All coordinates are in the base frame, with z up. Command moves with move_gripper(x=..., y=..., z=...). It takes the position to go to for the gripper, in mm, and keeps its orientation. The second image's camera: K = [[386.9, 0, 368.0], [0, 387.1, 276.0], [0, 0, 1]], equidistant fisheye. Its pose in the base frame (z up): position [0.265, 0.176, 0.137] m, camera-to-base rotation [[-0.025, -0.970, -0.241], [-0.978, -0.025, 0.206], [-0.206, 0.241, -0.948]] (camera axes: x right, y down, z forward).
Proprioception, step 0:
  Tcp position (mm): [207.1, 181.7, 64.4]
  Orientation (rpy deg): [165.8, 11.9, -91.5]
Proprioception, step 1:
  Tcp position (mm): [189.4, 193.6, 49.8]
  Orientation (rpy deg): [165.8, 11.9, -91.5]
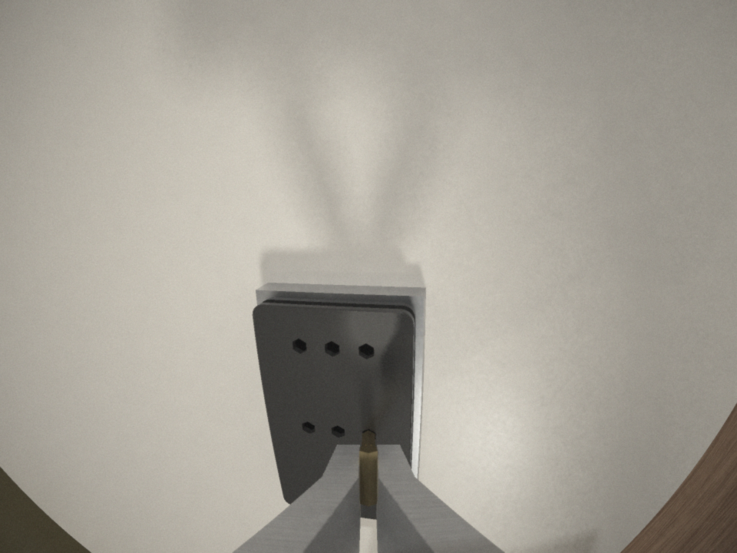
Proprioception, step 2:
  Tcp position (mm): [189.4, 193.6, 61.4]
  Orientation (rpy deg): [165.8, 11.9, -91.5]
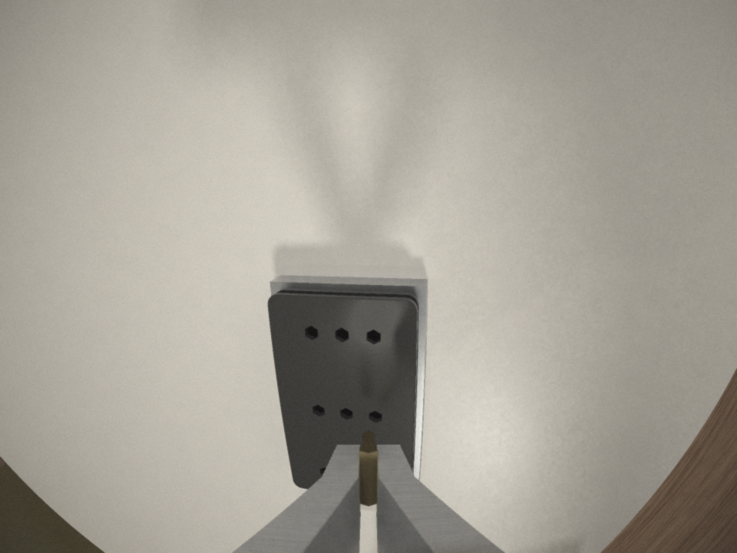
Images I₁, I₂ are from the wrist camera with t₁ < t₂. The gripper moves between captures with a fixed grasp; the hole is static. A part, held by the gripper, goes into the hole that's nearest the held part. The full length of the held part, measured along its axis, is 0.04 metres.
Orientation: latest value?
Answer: [165.8, 11.9, -91.5]

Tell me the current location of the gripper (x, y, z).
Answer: [189.4, 193.6, 61.4]

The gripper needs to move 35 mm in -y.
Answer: move_gripper(x=189.4, y=158.6, z=61.4)

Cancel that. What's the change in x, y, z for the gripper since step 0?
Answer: [-17.7, 11.9, -3.0]
